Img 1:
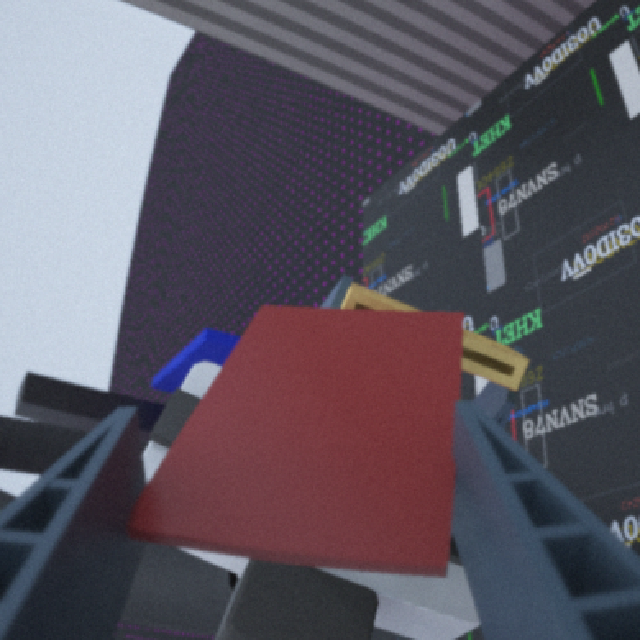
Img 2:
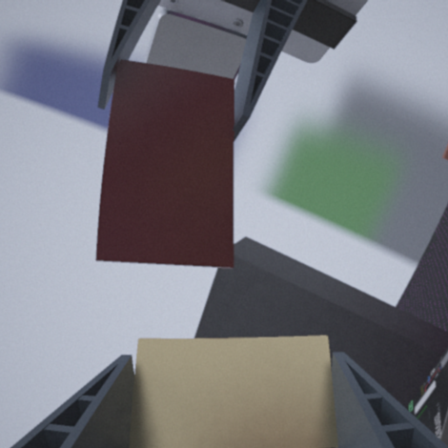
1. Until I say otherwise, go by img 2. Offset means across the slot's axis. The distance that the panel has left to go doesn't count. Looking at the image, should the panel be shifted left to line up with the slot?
No

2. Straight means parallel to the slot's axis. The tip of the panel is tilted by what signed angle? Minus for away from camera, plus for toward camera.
-23°

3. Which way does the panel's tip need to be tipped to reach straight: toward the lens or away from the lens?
Toward the lens, by 23°.

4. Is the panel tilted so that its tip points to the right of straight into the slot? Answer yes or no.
yes

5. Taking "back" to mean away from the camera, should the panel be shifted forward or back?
forward

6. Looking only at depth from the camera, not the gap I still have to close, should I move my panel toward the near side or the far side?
Toward the near side.

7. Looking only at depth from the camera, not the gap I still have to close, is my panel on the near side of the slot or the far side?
It's on the far side.
